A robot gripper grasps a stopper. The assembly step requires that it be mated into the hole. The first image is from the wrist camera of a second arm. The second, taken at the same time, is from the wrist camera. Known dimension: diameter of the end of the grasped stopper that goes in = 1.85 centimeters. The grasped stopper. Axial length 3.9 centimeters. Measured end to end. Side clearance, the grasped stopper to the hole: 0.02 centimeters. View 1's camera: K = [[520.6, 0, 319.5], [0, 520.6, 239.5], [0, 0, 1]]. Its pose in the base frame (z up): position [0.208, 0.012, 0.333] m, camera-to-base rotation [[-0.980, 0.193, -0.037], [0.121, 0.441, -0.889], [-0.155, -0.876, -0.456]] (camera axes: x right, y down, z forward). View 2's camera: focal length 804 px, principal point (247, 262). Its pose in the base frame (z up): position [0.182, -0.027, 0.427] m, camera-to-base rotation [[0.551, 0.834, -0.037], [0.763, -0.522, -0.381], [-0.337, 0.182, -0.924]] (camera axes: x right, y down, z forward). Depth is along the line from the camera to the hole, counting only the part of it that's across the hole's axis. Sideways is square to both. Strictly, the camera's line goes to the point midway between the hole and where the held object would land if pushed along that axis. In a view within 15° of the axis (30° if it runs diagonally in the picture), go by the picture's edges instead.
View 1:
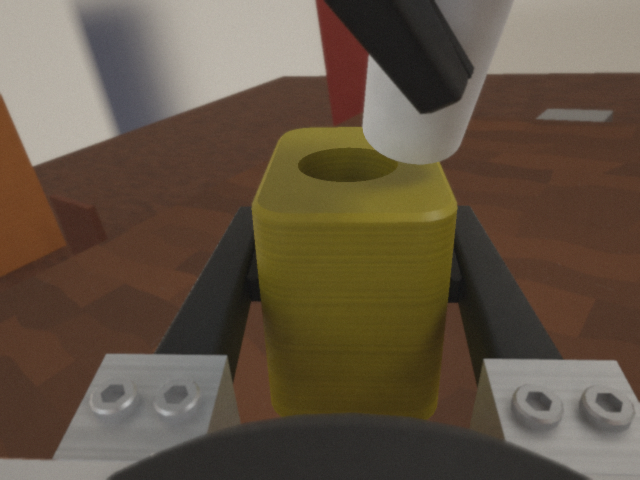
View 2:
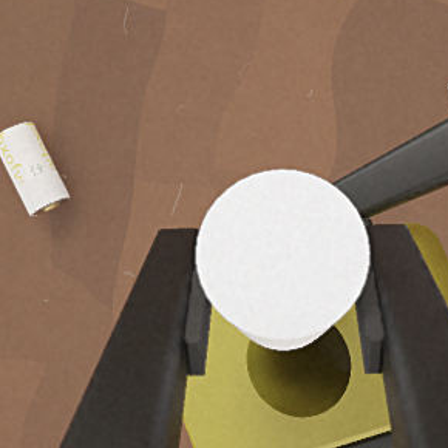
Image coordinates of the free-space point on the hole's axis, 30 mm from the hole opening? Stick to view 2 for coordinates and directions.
(226, 402)
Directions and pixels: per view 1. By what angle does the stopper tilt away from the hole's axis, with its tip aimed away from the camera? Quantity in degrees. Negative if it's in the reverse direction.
23
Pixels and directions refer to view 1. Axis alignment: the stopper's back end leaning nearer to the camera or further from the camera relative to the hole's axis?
Nearer
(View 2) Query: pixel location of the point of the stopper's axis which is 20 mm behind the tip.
(282, 278)
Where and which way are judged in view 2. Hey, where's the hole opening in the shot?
(297, 363)
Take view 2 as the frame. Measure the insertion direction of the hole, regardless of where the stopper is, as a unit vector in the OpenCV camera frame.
[0.38, -0.07, 0.92]
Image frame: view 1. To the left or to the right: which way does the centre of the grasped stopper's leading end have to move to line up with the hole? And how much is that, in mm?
11 mm left
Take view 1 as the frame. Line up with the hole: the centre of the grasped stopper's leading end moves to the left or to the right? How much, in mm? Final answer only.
11 mm left
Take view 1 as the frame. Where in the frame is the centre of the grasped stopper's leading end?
(411, 130)
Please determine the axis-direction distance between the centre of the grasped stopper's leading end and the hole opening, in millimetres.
8
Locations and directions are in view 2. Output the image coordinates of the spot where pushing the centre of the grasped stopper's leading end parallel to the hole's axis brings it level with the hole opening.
(298, 291)
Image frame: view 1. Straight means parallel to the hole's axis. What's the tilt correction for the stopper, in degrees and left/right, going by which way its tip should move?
6° right
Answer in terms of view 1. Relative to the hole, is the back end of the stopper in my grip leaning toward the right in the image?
Yes
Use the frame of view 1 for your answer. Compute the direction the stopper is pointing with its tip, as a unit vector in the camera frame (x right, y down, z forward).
[-0.04, 0.62, 0.78]
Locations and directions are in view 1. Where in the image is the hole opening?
(347, 163)
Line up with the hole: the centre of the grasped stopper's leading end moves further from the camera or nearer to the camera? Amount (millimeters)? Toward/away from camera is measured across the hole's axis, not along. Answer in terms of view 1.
4 mm further
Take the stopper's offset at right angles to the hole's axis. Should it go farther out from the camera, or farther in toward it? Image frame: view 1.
Farther out from the camera, 4 mm.
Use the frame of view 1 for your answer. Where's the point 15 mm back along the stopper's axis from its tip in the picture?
(429, 51)
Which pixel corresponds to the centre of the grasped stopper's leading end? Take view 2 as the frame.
(283, 296)
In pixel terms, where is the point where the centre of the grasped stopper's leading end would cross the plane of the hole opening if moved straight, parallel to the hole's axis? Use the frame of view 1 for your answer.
(409, 172)
